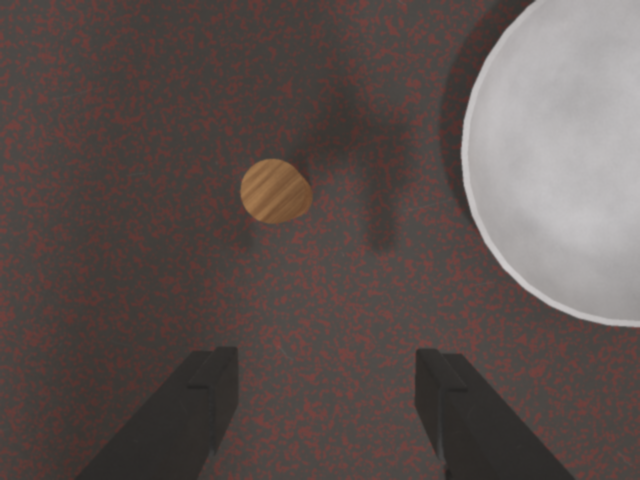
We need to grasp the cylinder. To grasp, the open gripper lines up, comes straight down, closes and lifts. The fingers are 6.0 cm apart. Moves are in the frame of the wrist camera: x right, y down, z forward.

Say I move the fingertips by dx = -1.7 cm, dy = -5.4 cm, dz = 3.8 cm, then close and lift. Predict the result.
It's held firmly, and lifts cleanly.
